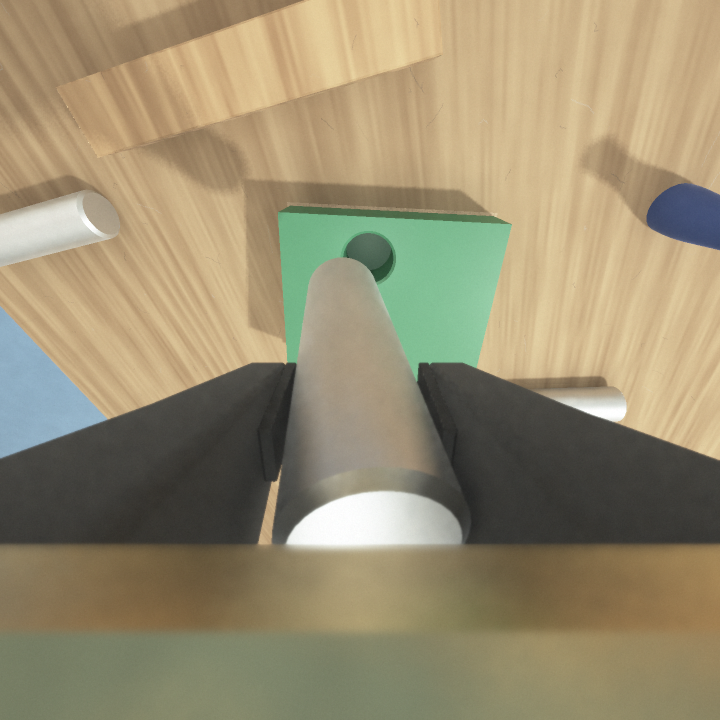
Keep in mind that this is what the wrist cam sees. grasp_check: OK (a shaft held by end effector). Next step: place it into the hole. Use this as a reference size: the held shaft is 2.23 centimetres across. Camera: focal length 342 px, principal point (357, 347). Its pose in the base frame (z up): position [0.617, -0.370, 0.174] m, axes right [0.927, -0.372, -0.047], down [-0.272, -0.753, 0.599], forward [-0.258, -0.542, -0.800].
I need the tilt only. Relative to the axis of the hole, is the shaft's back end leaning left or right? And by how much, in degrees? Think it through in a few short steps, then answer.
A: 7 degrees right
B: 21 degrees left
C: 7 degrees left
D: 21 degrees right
Tip at (342, 290)
50 mm back along its center line: (352, 371)
If it were straight, that would be at (322, 371)
The difference has a component of 29.8 px right
At about 4.95 px/mm, that's 29.8 / 4.95 = 6.0 mm
Its back end leans asin(6.0 / 50) = 7° that way, so its tip points left
=> A

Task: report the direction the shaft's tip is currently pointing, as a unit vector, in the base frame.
[-0.17, -0.09, -0.98]

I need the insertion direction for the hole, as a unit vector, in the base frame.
[-0.06, -0.13, -0.99]

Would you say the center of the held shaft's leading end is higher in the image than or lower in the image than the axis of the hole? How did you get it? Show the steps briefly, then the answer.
Tip at (342, 290), hole at (368, 259)
Gap along the axis ≈ 45.5 mm
Pushed straight in, it lands at (350, 256)
Its miss has a component of 3.0 px up in the image
Scale that way ≈ 2.24 px/mm
Offset = 3.0 / 2.24 = 1.3 mm
=> higher

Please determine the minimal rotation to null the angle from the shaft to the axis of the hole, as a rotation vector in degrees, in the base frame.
[-2, -6, 1]

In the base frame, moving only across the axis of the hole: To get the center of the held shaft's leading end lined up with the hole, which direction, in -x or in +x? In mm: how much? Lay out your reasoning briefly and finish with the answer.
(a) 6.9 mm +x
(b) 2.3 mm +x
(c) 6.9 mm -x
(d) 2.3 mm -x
Move right ≈ 7.9 mm, along [0.93, -0.37, -0.01]
Move down in the image ≈ 1.3 mm, along [-0.36, -0.92, 0.14]
x: 7.9 × 0.93 + 1.3 × -0.36 = 6.9 mm
=> a
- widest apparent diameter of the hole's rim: 51 px
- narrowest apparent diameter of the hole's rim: 50 px
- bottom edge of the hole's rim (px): (367, 284)
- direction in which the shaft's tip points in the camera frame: [-0.08, -0.47, 0.88]
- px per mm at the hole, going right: 2.2
